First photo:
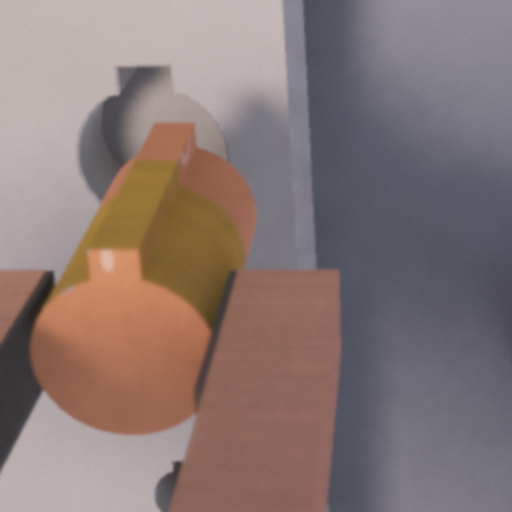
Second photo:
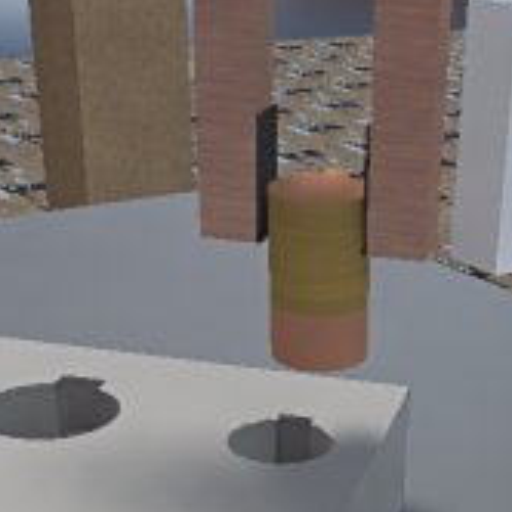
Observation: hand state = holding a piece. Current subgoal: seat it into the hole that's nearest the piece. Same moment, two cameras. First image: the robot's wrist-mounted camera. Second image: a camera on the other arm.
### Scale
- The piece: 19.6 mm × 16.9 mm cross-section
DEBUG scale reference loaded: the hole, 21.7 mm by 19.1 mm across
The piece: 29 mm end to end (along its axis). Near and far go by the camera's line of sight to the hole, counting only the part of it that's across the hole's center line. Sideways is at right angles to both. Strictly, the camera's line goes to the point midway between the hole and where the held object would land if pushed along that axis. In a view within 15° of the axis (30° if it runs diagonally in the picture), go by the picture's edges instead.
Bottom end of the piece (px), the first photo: [182, 212]
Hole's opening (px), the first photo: [152, 158]
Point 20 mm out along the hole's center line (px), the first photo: [115, 226]
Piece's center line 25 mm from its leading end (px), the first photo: [133, 336]
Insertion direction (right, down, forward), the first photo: [0.00, -0.34, 0.94]
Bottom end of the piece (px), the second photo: [319, 352]
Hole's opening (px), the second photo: [279, 440]
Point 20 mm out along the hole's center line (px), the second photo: [279, 335]
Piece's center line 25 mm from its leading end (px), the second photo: [319, 209]
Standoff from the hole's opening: 17.6 mm
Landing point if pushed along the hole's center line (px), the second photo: [317, 444]
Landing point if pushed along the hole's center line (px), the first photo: [207, 154]
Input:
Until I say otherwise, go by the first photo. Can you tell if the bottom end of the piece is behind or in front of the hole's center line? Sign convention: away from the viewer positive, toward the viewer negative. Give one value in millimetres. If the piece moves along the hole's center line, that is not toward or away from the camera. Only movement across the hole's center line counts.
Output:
-3.7
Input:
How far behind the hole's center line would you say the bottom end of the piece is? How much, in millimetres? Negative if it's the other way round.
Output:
-3.7
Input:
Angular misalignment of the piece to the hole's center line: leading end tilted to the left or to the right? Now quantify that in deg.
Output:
Left, 1.0°
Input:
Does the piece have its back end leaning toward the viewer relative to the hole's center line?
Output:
No
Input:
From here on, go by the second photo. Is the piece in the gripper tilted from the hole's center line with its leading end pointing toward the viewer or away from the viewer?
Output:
Away
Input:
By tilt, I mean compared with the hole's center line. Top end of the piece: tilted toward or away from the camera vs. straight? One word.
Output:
toward
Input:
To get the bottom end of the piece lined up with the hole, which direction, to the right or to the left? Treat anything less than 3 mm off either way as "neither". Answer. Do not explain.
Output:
Left
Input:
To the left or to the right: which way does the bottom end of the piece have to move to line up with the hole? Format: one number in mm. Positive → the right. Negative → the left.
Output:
-6.9
